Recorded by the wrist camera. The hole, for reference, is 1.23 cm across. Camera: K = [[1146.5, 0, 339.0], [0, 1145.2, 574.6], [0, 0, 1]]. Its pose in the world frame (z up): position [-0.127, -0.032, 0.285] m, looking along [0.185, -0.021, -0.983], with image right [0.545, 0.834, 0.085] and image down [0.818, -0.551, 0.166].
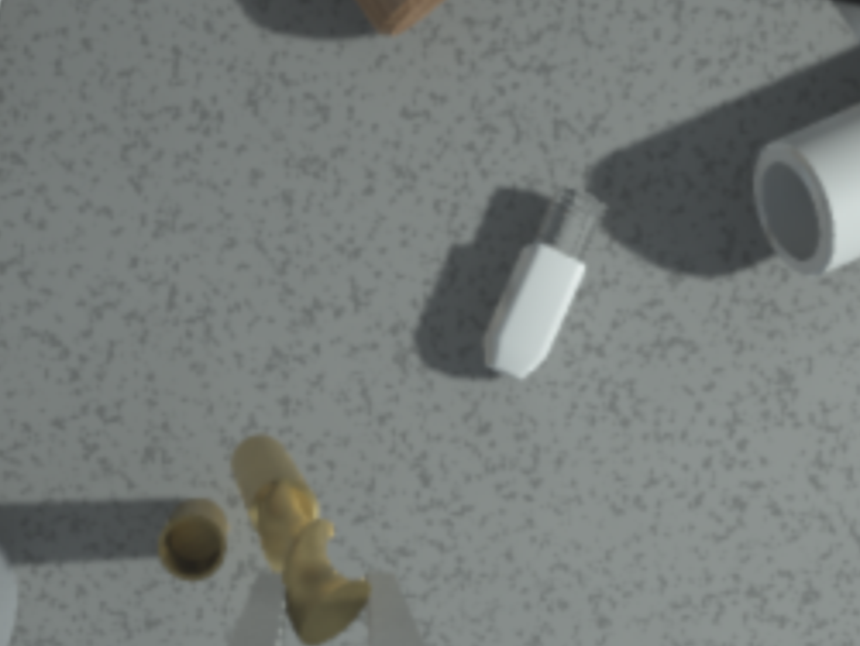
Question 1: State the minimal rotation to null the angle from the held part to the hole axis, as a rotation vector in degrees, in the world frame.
[0, -10, 0]
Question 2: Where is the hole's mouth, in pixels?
(192,548)
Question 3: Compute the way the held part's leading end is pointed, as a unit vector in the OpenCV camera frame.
[-0.17, -0.31, 0.94]
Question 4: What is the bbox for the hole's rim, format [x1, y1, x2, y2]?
[163, 520, 220, 576]
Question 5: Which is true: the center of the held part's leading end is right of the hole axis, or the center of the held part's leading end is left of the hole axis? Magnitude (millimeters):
14 mm right
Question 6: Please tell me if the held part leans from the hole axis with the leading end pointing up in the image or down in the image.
Up
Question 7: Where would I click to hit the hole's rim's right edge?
(220,547)
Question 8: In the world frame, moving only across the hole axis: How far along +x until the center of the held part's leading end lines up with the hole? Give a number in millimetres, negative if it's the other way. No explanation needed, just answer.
9
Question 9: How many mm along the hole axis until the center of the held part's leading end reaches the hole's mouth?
Hard to tell when looking along the axis: roughly 21 to 47 mm. A side view would help.
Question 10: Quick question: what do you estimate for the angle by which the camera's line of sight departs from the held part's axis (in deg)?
13.8
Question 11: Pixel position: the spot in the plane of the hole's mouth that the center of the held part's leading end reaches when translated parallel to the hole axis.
(257,454)
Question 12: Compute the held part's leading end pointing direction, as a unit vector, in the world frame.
[-0.17, 0.00, -0.98]
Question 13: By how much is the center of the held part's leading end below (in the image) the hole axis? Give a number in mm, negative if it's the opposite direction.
-20
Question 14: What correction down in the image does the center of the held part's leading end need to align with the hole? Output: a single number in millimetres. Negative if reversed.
20
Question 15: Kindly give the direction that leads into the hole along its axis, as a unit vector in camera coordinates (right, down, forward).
[-0.08, -0.17, 0.98]
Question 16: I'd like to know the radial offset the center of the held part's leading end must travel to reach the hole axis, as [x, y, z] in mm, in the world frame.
[9.0, -23.1, 0.0]
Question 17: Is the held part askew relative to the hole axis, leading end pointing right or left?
Left
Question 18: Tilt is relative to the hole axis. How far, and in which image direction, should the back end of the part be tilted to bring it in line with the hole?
5.2° to the left
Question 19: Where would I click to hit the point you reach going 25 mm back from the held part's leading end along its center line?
(275,493)
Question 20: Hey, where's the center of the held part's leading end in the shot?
(259,462)
